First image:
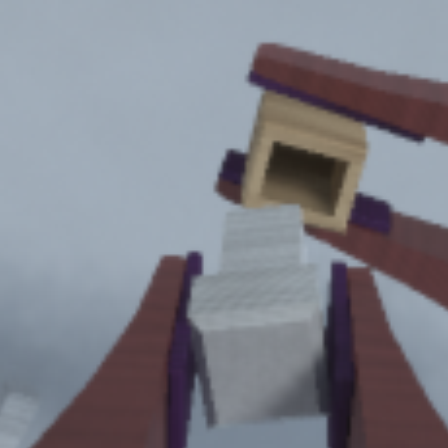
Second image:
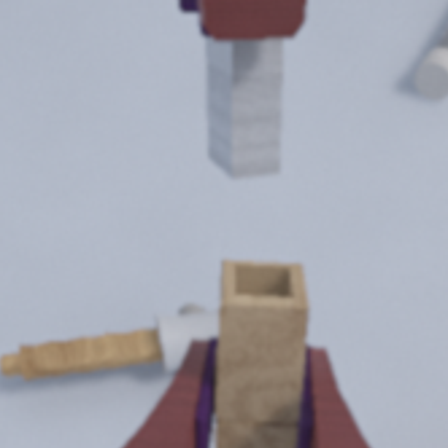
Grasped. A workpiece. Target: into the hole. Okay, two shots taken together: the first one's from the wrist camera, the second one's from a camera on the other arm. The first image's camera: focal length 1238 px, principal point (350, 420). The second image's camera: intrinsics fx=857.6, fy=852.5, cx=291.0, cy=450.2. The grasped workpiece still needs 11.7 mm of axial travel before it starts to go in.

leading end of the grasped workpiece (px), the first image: (266, 232)
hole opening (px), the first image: (303, 179)
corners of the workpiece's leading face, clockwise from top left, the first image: (225, 211), (300, 203), (306, 253), (233, 261)
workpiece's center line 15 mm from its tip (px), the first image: (264, 296)
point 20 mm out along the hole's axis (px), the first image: (304, 243)
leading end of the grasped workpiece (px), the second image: (243, 166)
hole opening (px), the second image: (263, 280)
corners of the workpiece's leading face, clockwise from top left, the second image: (208, 158), (253, 153), (280, 174), (232, 180)
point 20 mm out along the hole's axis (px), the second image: (275, 94)
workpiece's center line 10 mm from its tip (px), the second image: (243, 67)
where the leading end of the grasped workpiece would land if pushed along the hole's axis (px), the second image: (238, 267)
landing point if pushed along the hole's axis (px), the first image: (268, 196)
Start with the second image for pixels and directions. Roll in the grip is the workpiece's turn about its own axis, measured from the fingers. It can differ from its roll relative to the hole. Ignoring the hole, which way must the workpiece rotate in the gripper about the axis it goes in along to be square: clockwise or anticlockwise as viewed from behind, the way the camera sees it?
clockwise
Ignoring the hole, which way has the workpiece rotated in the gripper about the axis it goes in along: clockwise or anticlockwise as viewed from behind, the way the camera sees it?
anticlockwise
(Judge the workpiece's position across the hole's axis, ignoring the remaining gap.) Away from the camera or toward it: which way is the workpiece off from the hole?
away
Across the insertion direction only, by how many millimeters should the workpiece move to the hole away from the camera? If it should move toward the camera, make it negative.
-3.1 mm
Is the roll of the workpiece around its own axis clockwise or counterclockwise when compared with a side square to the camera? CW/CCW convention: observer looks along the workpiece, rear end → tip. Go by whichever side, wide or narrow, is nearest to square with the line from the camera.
counterclockwise
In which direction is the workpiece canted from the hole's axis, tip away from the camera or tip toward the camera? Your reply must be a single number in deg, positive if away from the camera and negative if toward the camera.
1
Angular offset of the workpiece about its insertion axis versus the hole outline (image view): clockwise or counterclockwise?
counterclockwise
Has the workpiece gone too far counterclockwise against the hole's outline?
Yes
